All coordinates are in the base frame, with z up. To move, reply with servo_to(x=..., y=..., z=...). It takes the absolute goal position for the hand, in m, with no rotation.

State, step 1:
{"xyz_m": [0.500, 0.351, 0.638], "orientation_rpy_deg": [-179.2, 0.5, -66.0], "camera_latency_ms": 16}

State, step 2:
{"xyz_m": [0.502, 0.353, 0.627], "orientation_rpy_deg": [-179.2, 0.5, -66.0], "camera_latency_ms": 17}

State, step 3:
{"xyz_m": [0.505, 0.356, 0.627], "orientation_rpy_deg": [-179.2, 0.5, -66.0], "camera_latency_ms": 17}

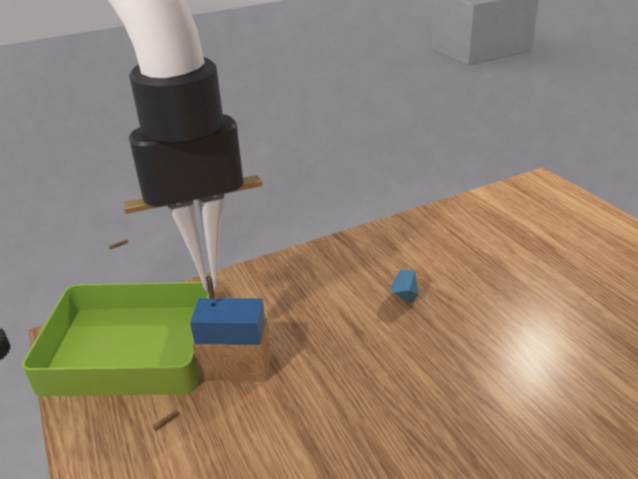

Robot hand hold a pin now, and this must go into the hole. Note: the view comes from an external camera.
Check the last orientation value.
[-179.2, 0.5, -66.0]
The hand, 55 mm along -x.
servo_to(x=0.450, y=0.356, z=0.627)
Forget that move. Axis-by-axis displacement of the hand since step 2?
[0.003, 0.003, 0.000]
